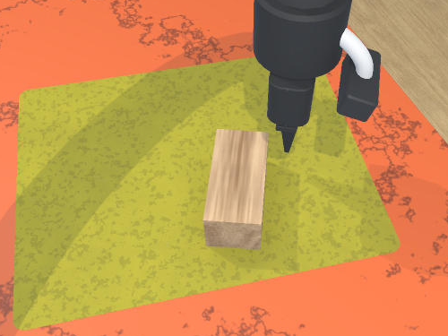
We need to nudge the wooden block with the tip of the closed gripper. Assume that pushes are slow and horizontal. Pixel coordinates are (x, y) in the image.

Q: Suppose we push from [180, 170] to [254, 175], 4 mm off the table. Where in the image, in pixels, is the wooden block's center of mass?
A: [238, 187]

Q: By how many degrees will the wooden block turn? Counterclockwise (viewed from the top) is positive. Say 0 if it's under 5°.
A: -39
